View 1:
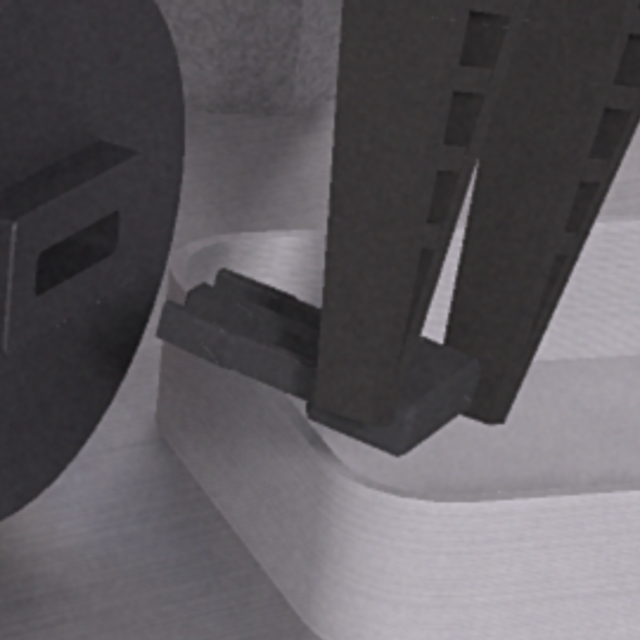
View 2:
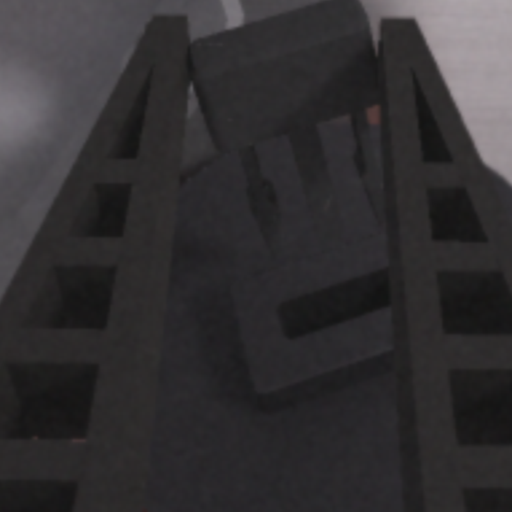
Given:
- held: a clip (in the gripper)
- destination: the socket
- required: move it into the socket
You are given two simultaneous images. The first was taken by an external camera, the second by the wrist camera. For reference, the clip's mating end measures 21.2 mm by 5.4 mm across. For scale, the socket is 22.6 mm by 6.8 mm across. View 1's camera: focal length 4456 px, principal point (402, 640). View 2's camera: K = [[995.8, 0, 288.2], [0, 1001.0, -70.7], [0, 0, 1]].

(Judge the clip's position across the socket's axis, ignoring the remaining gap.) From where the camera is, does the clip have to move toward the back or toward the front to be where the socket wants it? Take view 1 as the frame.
front

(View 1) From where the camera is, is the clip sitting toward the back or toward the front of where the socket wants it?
back

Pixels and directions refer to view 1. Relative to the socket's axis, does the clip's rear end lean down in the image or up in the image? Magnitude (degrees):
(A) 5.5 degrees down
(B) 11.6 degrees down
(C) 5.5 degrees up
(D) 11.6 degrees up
A

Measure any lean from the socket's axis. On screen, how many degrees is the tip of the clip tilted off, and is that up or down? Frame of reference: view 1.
5.5°, up

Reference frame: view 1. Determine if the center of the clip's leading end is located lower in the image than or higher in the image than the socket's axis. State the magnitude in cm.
Lower, 0.2 cm

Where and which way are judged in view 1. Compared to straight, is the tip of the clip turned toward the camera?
Yes

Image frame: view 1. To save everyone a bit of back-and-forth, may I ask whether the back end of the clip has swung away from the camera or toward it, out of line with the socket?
Away

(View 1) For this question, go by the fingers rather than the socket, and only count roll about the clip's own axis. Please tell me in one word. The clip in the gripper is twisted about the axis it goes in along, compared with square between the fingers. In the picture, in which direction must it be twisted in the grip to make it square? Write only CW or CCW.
CW

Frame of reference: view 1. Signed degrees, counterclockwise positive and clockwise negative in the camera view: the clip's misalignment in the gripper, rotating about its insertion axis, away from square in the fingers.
13.1°

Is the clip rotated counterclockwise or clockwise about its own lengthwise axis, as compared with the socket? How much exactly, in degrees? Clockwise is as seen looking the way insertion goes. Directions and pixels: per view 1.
Clockwise, 2.8 degrees

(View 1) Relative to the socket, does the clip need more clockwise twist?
No.
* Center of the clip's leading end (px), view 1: (189, 301)
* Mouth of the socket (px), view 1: (78, 252)
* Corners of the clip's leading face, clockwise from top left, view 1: (163, 303), (224, 266), (215, 300), (154, 337)
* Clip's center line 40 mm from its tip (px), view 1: (441, 409)
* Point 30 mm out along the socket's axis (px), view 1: (262, 309)
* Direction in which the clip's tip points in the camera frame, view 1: [-0.88, -0.39, 0.27]
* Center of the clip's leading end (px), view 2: (329, 227)
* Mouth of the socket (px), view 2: (344, 301)
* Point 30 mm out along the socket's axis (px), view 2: (326, 194)
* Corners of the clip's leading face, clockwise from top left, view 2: (267, 232), (381, 196), (391, 221), (274, 259)
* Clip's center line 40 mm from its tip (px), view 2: (274, 32)
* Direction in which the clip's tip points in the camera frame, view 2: [0.20, 0.81, 0.54]
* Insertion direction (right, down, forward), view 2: [0.12, 0.76, 0.64]
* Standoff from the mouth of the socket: 1.9 cm
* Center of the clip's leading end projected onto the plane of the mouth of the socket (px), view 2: (339, 290)
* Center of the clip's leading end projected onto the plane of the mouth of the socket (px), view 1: (77, 266)
